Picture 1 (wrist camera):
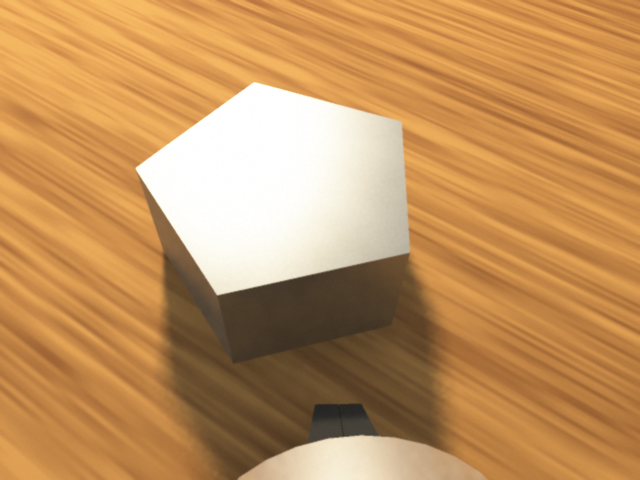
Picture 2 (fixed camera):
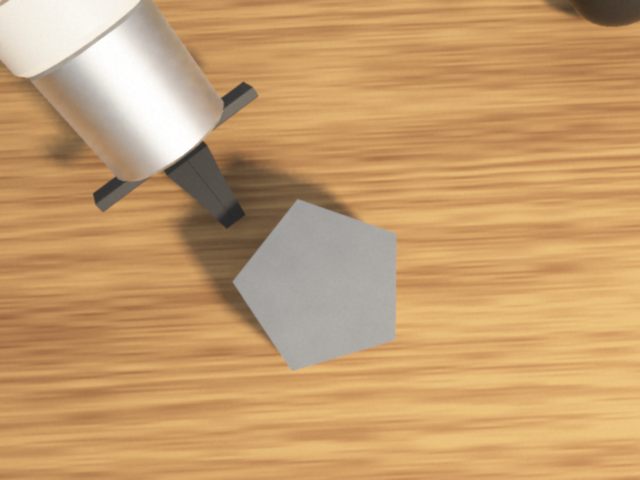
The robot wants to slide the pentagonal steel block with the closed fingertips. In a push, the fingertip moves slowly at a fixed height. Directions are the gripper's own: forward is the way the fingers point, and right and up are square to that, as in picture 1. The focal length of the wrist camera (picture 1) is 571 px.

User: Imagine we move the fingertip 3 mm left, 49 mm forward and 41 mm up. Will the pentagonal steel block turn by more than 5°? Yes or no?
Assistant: Yes

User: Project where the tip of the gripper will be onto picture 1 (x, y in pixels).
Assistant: (321, 238)

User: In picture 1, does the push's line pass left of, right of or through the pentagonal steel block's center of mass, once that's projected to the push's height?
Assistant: Right of it
